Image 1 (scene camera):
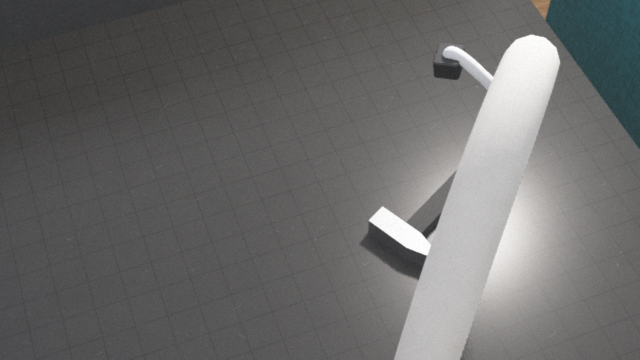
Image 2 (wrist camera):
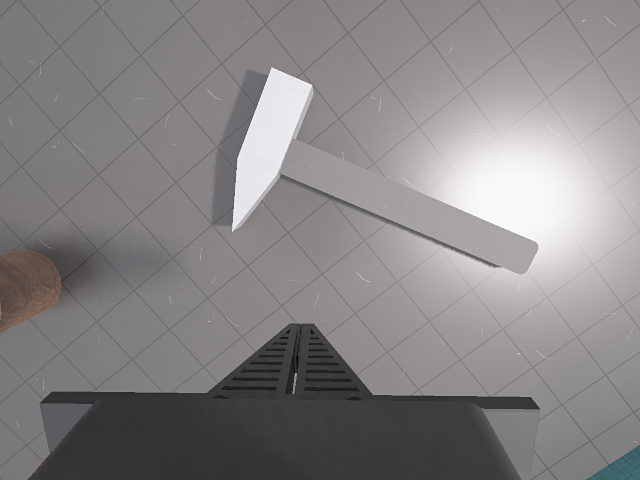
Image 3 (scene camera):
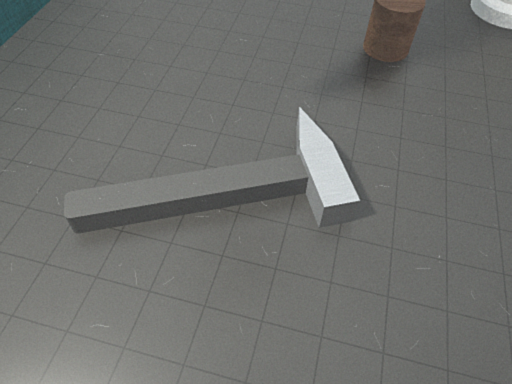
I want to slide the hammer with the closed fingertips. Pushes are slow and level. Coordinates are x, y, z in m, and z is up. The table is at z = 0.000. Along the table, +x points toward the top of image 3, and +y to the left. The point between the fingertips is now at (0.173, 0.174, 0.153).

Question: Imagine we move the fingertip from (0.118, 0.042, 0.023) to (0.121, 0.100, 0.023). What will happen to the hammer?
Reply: It slides along with almost no turn.
